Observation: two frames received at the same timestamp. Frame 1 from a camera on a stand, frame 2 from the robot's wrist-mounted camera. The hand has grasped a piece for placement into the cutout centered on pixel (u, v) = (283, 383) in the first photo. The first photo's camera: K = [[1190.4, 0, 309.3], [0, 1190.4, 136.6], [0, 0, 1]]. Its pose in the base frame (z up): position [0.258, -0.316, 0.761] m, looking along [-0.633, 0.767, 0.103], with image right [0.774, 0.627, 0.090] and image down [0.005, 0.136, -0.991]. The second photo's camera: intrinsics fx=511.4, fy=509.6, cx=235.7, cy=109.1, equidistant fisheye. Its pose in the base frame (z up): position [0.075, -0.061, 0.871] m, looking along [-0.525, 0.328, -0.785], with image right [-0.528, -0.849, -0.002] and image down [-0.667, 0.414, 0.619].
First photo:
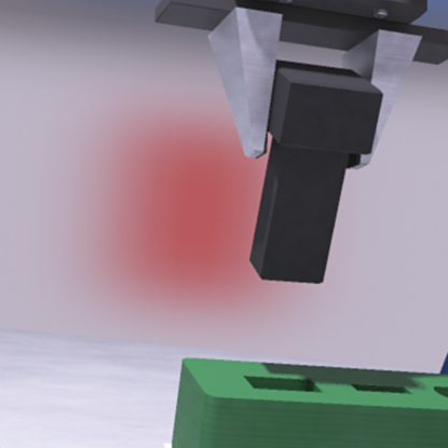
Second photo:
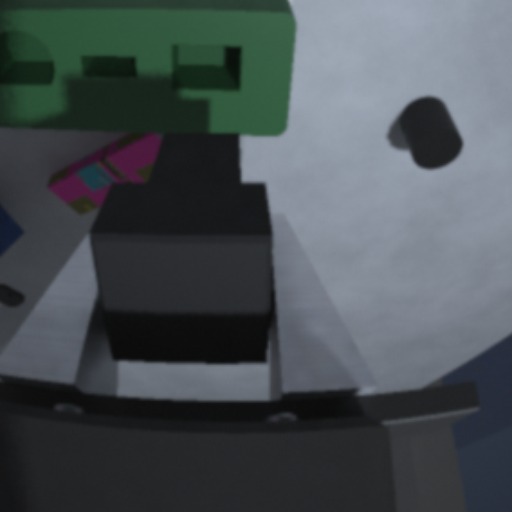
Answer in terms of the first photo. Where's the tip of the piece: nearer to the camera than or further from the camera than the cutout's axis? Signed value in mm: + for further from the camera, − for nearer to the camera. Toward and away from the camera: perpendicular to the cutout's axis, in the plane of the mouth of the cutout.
+13
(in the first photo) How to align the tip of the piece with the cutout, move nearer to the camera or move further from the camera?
Nearer
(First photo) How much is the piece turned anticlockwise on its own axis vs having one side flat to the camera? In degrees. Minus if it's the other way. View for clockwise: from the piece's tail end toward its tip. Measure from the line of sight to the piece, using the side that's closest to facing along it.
+19
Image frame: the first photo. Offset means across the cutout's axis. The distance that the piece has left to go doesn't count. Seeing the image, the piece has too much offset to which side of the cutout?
The left
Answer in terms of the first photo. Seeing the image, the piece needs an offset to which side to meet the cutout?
The right
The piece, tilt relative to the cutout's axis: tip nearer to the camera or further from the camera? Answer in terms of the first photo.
Further
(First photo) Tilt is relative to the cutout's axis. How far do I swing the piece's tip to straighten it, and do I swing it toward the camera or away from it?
11°, toward the camera
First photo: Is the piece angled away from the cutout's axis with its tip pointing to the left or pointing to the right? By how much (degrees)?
Left, 3°
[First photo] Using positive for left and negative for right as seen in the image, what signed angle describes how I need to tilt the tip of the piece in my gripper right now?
-3°
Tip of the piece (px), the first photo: (285, 274)
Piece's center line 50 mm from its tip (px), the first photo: (311, 138)
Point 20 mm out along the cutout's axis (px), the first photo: (291, 325)
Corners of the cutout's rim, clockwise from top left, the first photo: (243, 374), (310, 378), (324, 392), (255, 388)
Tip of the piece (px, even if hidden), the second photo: (202, 156)
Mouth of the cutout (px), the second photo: (206, 68)
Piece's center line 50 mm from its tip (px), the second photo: (191, 244)
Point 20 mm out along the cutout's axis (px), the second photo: (203, 95)
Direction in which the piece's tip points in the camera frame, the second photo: [-0.01, -0.31, 0.95]
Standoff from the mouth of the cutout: 35 mm
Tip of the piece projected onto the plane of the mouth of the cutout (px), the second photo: (207, 101)
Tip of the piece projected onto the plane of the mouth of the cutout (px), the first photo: (272, 372)
